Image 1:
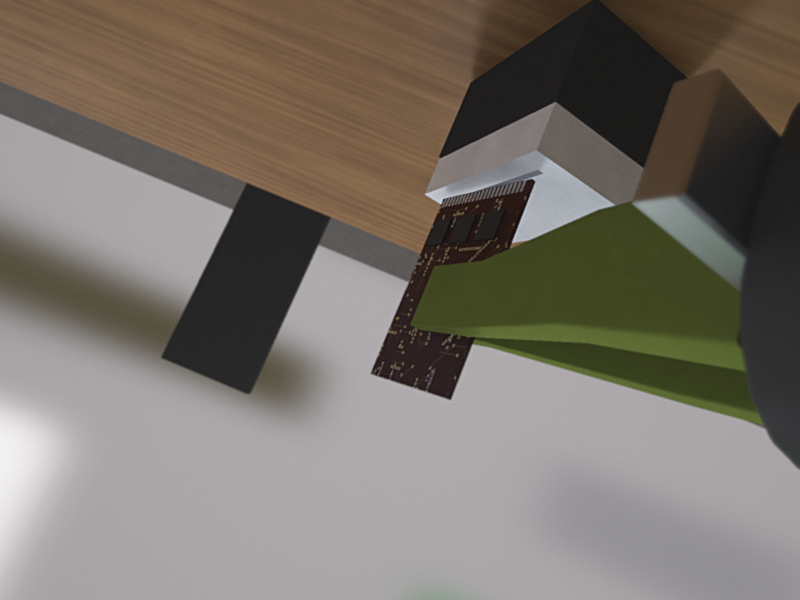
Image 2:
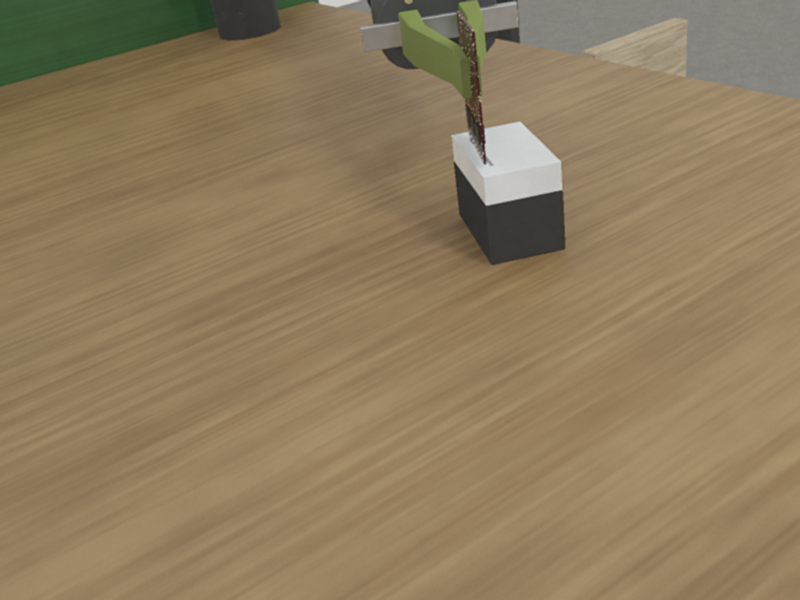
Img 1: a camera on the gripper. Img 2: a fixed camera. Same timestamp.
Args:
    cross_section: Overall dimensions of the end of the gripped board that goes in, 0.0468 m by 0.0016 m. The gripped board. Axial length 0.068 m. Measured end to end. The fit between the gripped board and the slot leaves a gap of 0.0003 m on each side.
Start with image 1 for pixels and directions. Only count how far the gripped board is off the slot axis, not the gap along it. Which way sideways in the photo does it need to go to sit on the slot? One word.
right
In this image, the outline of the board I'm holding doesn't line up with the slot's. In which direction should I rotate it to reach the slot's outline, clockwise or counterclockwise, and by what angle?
Counterclockwise, 5°.
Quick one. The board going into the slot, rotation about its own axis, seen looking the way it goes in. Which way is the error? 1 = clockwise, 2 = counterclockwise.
1
